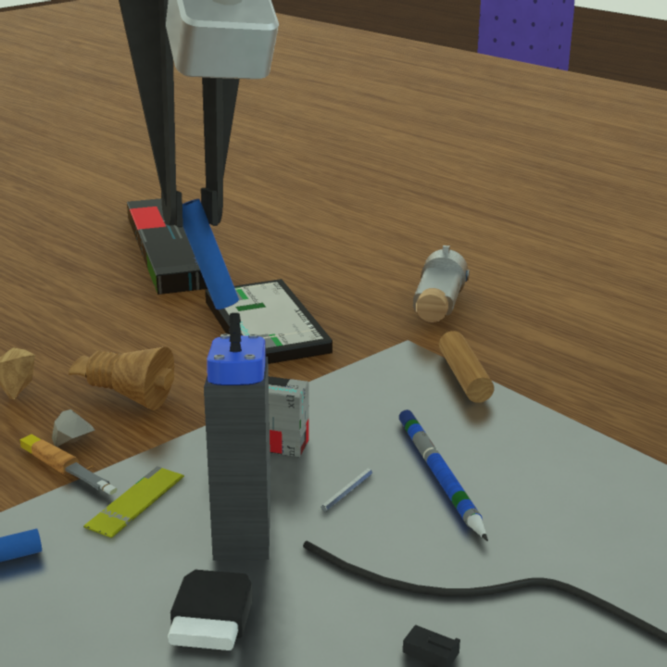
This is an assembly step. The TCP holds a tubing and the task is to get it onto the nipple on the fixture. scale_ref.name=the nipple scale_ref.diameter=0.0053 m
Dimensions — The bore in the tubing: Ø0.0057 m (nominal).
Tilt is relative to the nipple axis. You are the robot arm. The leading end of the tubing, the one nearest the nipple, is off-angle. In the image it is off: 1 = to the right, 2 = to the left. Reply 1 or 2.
1

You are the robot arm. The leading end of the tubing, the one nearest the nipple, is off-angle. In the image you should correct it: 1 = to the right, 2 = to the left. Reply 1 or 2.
2

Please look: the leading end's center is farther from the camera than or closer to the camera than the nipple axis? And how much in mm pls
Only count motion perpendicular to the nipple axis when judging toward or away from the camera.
Can't tell exactly from this view: probably between 1.0 mm closer and 9.0 mm farther. I'd look again from closer, or from another side.

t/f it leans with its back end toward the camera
true

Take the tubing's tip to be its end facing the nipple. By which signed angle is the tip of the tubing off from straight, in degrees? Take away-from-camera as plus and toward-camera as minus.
+4°

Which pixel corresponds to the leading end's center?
[227, 304]

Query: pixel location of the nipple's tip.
[234, 313]

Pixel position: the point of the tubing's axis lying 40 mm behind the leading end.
[193, 218]

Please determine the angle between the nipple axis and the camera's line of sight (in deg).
80°

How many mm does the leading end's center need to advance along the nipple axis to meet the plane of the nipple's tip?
3.7 mm

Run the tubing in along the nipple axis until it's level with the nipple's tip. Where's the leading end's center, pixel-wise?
[227, 312]

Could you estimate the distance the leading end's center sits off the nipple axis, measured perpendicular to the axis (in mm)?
3.8 mm
